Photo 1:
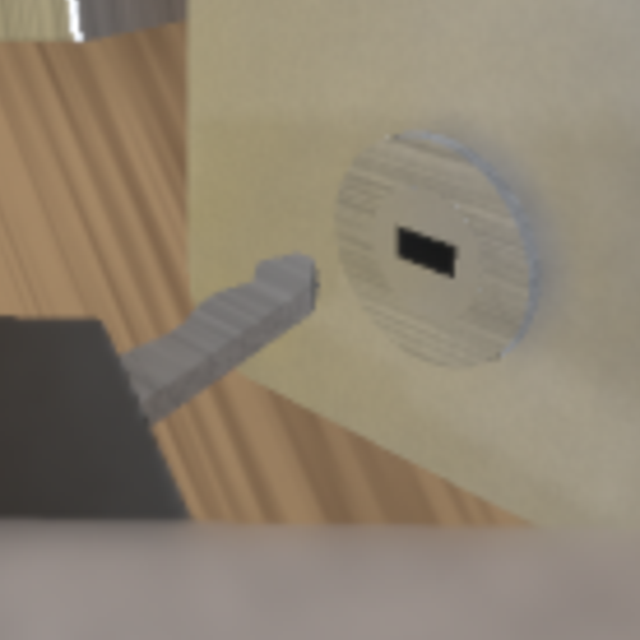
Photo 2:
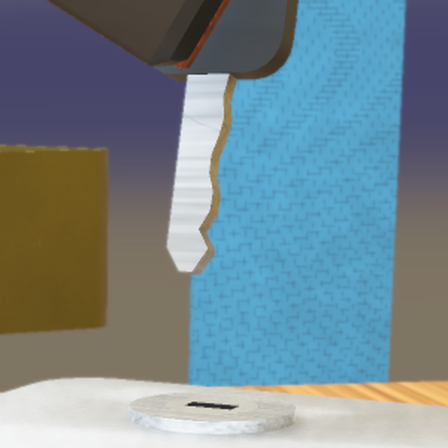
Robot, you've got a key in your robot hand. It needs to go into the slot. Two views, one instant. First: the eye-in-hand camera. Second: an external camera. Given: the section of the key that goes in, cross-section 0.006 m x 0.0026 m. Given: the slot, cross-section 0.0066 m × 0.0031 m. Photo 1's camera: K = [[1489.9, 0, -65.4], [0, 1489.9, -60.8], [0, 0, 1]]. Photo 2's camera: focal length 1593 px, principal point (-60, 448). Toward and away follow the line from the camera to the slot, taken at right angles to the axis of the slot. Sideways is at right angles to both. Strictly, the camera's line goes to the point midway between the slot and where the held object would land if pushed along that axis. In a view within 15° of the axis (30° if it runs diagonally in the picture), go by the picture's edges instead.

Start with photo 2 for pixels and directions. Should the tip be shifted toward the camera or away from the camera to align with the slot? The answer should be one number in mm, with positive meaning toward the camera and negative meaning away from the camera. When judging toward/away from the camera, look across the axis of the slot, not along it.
-2
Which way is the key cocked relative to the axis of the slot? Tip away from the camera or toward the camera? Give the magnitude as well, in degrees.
13° toward
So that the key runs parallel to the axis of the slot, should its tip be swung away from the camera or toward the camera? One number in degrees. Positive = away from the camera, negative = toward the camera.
13
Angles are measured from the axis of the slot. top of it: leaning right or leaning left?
right
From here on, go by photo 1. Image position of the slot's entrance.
(425, 251)
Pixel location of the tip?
(308, 268)
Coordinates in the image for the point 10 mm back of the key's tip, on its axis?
(223, 327)
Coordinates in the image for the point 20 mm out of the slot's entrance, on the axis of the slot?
(270, 308)
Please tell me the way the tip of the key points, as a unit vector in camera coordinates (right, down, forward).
[0.80, -0.36, 0.48]
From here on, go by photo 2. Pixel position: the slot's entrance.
(211, 406)
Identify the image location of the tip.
(189, 272)
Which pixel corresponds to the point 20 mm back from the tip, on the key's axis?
(208, 116)
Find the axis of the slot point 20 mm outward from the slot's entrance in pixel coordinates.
(215, 251)
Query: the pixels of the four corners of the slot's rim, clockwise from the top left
(183, 405), (193, 402), (240, 406), (231, 410)
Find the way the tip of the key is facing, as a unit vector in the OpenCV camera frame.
[-0.12, 0.99, 0.00]
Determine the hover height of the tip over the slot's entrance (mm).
18
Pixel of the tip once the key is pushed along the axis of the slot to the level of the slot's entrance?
(186, 409)
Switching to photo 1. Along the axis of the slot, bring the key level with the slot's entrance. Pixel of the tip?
(444, 221)
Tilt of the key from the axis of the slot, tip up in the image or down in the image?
up
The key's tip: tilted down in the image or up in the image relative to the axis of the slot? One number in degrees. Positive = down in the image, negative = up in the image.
-12
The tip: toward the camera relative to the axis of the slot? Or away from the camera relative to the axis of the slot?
toward
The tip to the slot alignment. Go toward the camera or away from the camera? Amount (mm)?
4 mm away
